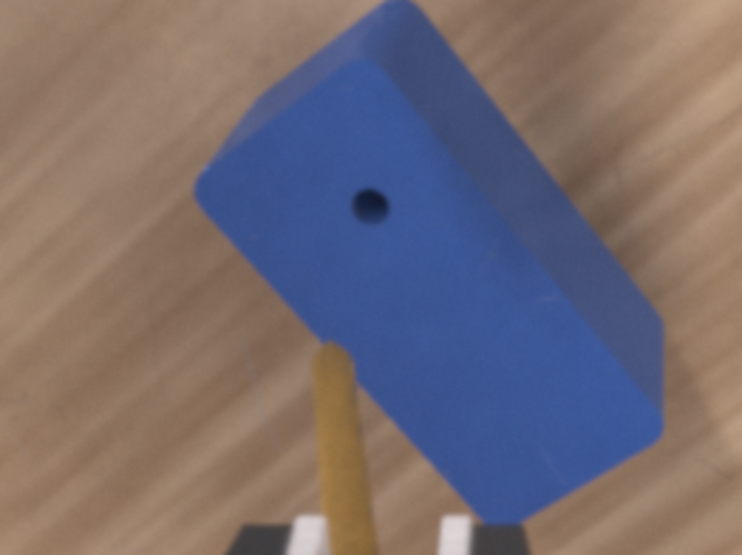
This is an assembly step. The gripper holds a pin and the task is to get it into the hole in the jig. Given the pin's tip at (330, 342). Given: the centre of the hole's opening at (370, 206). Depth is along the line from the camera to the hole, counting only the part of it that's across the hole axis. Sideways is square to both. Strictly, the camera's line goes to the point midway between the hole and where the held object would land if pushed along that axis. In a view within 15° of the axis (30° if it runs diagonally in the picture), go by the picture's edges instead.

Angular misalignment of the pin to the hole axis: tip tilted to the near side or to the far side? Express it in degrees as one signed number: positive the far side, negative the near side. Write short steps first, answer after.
Tip at (330, 342)
30 mm back along its center line: (342, 462)
If it were straight, that would be at (264, 497)
The difference has a component of 55.8 px to the near side
At about 9.27 px/mm, that's 55.8 / 9.27 = 6.0 mm
Its tail end leans asin(6.0 / 30) = 12° that way, so its tip points to the far side
=> +12

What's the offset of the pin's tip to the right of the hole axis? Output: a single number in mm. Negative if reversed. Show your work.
Tip at (330, 342), hole at (370, 206)
Gap along the axis ≈ 37.0 mm
Pushed straight in, it lands at (386, 209)
Its miss has a component of 16.1 px right
Scale that way ≈ 7.94 px/mm
Offset = 16.1 / 7.94 = 2.0 mm
=> +2.0
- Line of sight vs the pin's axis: 21 degrees
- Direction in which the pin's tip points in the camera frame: [-0.19, -0.39, 0.90]
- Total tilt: 15 degrees
